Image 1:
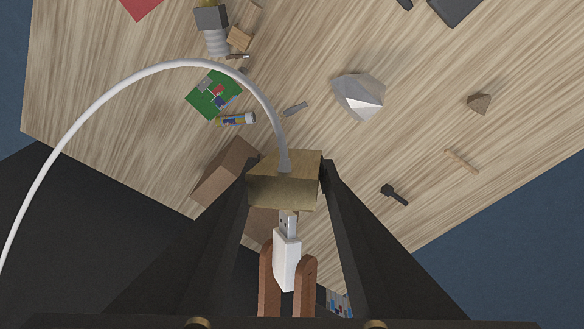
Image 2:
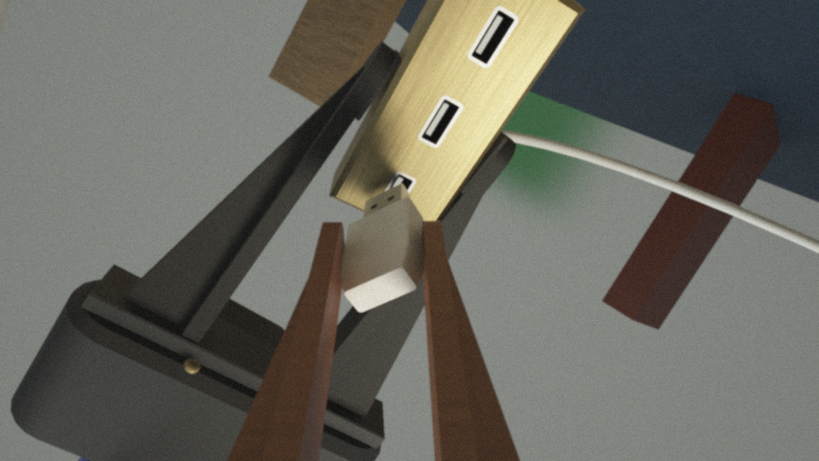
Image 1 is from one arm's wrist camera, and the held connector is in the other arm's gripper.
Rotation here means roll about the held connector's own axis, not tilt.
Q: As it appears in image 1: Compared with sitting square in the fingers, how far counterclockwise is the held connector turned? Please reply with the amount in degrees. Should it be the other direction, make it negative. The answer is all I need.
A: -29
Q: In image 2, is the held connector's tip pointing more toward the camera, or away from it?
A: Away
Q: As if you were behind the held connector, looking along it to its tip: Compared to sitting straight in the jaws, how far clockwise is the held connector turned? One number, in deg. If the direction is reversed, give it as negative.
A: -29
